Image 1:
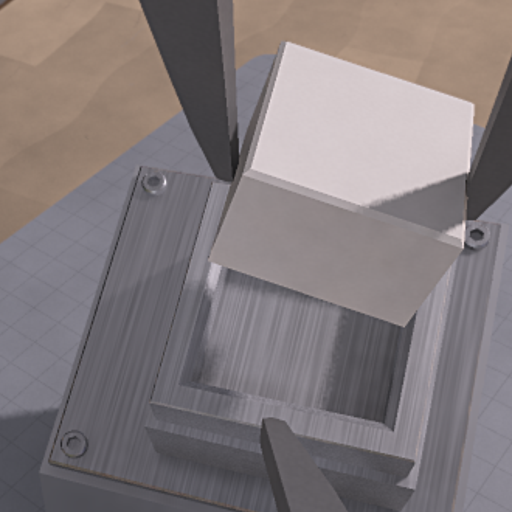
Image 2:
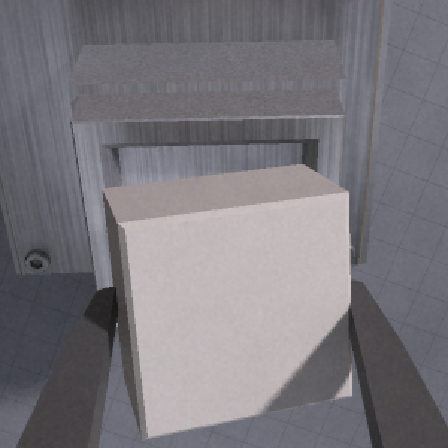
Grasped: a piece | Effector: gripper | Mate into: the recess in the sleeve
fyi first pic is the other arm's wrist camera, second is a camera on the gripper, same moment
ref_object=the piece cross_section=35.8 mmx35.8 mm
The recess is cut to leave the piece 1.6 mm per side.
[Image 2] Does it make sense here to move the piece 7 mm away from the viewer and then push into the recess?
No. Swing the piece's rear end 14 degrees to the left and 18 degrees away from the viewer, pivoting on its leading end. Then make that move, and slide it straight in.
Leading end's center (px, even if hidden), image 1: (318, 225)
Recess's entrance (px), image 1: (305, 310)
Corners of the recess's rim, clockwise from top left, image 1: (234, 212), (420, 244), (385, 420), (189, 378)
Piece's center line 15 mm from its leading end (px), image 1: (349, 167)
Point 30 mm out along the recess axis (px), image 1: (312, 241)
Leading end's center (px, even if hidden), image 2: (211, 270)
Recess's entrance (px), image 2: (212, 231)
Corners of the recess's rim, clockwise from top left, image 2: (109, 152), (308, 147), (302, 299), (128, 305)
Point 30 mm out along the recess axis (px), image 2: (212, 327)
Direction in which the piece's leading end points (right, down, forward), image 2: [-0.28, -0.27, 0.92]
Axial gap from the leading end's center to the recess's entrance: 23 mm
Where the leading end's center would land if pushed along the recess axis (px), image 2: (211, 202)
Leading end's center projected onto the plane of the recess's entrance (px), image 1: (313, 279)
